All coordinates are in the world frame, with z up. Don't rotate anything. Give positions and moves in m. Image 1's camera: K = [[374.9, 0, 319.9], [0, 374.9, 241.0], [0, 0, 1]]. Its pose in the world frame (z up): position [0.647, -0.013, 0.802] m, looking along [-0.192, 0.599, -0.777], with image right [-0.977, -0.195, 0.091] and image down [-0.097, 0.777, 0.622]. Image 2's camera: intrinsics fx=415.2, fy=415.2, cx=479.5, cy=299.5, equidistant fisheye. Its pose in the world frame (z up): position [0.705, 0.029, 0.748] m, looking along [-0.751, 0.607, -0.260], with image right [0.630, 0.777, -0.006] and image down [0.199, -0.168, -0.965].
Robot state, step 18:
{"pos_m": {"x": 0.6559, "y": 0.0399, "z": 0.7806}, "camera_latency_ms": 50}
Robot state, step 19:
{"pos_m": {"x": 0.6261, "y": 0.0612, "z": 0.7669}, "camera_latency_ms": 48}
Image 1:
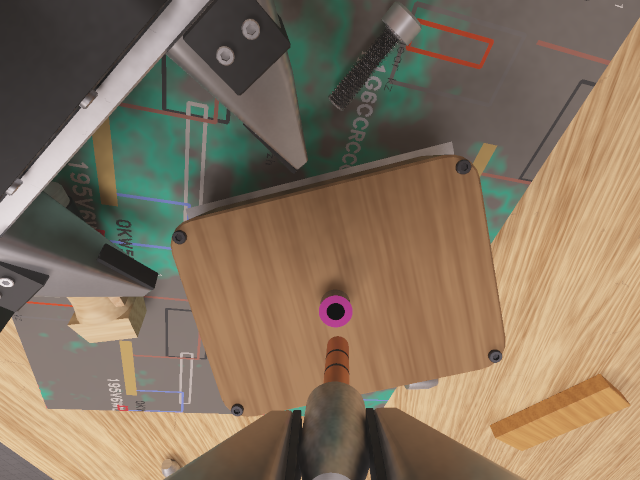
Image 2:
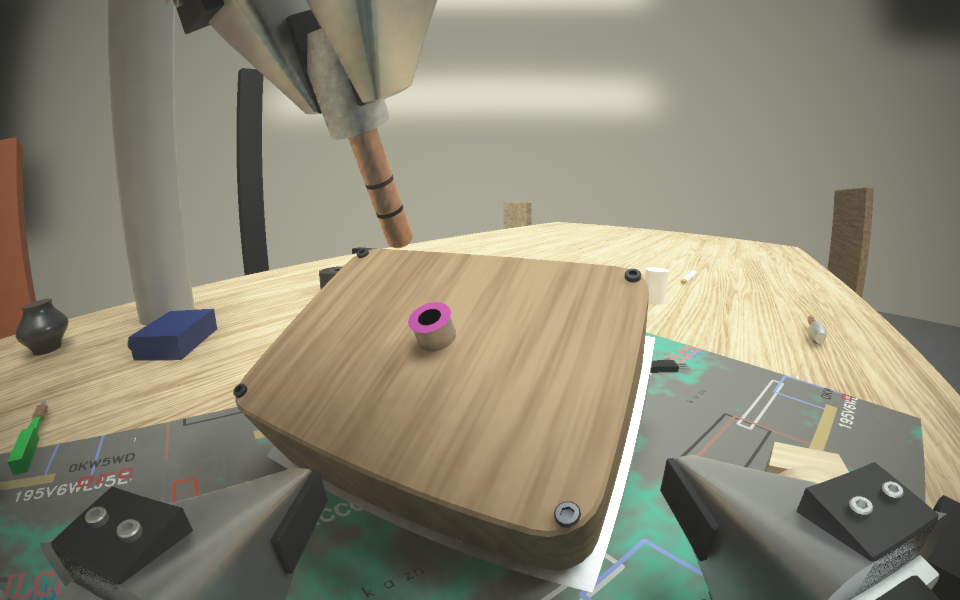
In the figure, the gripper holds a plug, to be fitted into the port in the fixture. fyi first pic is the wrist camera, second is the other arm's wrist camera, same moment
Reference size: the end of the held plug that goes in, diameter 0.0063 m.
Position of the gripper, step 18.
{"x": 0.6559, "y": 0.0399, "z": 0.7806}
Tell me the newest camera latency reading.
48 ms
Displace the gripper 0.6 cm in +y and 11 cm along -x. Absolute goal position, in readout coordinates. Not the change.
{"x": 0.5161, "y": 0.0672, "z": 0.7669}
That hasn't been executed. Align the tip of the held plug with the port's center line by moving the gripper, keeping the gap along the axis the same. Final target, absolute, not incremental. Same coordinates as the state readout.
{"x": 0.6264, "y": 0.0609, "z": 0.7667}
